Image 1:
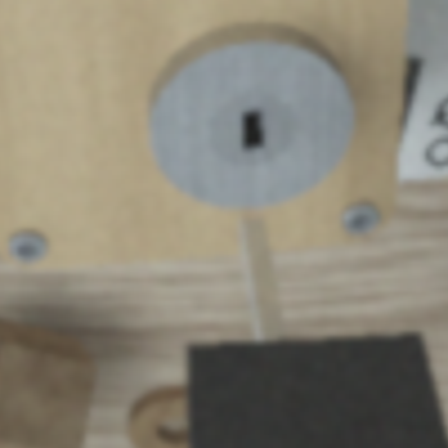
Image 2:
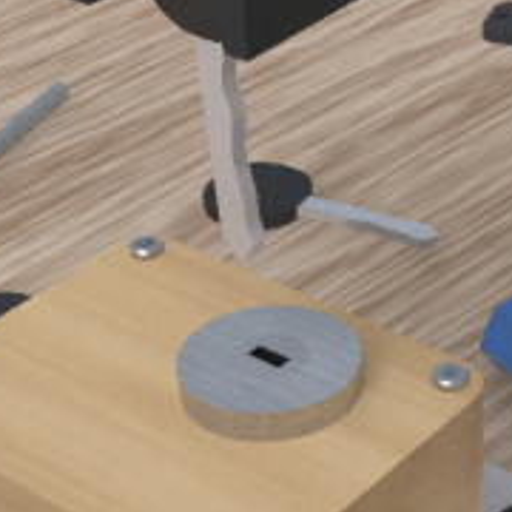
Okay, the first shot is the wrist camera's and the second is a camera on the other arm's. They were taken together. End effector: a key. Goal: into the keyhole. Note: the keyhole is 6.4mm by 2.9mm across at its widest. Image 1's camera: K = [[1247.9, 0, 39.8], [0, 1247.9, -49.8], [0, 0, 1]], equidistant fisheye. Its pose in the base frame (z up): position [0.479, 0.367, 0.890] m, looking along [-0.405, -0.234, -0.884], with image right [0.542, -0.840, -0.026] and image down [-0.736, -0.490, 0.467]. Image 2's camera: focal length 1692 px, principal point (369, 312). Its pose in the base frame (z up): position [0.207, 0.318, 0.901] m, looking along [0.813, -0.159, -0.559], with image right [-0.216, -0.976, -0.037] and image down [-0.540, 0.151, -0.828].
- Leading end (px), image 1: (249, 223)
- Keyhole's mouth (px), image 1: (252, 129)
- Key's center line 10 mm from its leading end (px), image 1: (258, 275)
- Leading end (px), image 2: (247, 255)
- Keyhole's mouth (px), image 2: (268, 356)
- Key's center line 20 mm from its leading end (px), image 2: (229, 127)
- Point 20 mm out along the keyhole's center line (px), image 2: (258, 242)
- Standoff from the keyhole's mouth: 19 mm
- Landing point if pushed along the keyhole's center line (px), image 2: (257, 364)
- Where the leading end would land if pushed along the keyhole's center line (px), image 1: (234, 130)
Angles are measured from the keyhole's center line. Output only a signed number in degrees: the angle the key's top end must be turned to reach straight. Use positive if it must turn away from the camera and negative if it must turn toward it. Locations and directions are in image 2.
-2
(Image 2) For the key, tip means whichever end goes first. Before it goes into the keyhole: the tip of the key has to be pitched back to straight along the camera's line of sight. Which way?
Away from the lens
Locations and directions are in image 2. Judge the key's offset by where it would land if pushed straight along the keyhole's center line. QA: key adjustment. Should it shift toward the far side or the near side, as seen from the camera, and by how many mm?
Far side, 2 mm
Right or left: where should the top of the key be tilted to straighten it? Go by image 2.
right
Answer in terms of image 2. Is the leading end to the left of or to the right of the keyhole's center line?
Left
